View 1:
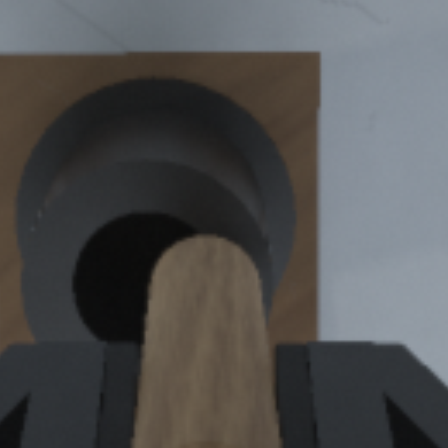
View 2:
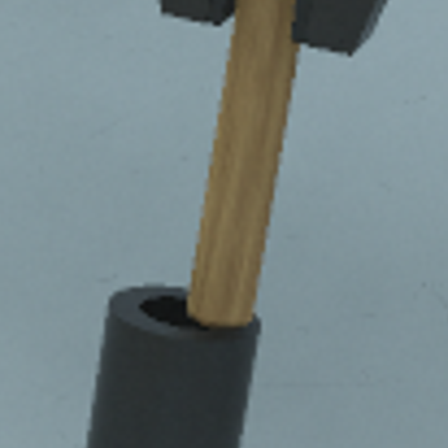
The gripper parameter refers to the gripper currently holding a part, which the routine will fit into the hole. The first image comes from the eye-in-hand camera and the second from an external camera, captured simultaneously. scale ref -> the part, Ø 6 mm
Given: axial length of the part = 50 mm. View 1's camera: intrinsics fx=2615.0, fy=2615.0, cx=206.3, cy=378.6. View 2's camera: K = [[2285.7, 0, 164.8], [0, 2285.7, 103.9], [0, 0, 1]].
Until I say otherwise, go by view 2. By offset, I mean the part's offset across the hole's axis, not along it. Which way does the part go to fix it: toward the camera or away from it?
Away from the camera, 1.0 mm.

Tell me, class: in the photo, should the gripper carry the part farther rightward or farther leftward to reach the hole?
It should carry it farther leftward.

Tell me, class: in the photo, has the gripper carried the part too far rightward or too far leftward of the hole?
It has carried it too far rightward.
